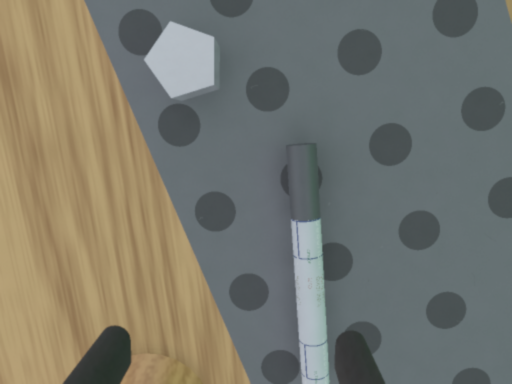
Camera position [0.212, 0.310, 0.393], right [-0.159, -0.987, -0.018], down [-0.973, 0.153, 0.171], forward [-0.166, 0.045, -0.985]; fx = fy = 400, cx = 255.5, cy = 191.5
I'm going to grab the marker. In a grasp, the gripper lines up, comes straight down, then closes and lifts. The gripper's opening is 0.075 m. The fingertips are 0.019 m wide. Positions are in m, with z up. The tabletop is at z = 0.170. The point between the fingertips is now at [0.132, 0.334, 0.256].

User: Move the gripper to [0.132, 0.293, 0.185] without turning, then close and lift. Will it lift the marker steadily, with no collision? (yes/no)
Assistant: no
